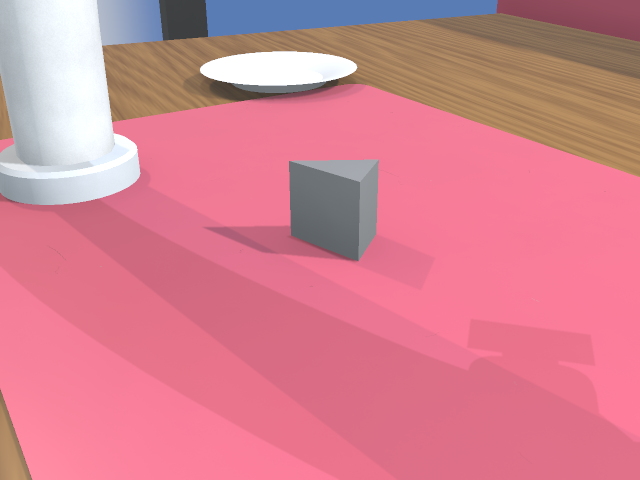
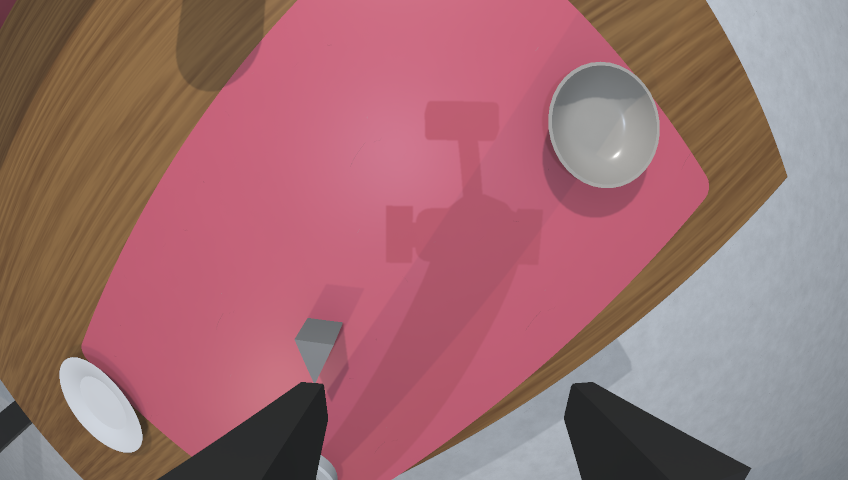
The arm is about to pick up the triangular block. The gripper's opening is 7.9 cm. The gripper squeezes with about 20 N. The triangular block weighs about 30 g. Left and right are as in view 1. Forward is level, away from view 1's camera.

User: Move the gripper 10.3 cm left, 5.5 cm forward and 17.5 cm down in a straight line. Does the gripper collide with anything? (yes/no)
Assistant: no
